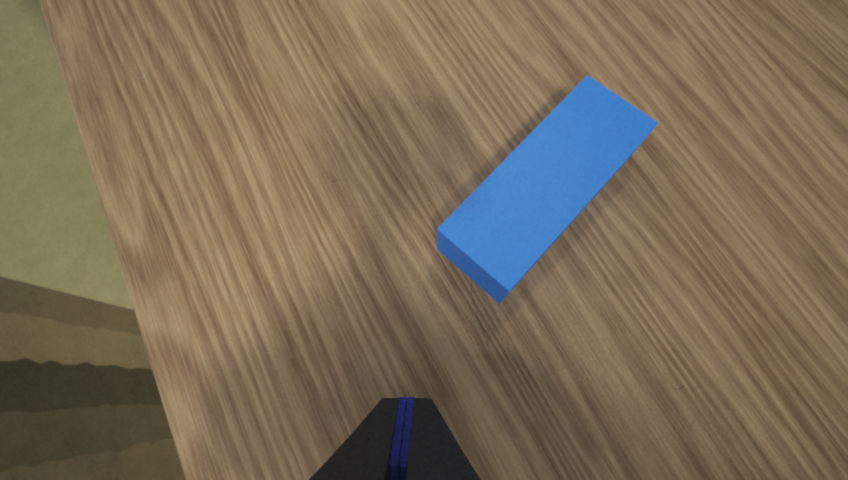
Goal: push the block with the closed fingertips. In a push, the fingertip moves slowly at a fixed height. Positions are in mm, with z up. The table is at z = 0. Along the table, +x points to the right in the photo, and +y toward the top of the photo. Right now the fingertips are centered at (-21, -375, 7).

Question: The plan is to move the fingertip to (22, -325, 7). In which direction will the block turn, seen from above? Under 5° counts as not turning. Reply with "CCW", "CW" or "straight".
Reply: CCW

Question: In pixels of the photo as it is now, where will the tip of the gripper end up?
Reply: (532, 259)

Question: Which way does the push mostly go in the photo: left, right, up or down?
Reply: up

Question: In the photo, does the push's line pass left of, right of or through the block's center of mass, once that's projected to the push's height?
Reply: Right of it
